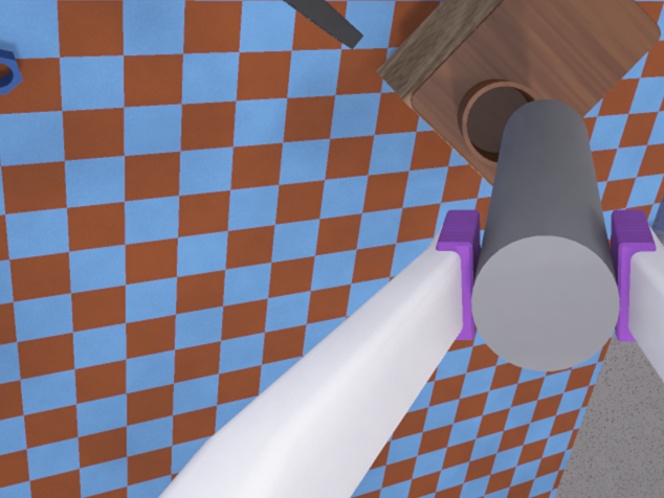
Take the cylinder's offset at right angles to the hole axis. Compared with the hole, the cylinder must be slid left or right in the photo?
Left
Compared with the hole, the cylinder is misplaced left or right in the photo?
Right
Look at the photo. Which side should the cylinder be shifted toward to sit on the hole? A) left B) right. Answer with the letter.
A
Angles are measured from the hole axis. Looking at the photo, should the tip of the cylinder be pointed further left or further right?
It should be pointed further left.
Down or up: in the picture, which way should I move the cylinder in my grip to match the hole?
up
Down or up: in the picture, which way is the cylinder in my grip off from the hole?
down
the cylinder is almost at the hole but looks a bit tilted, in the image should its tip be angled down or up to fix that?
its tip should be angled down.
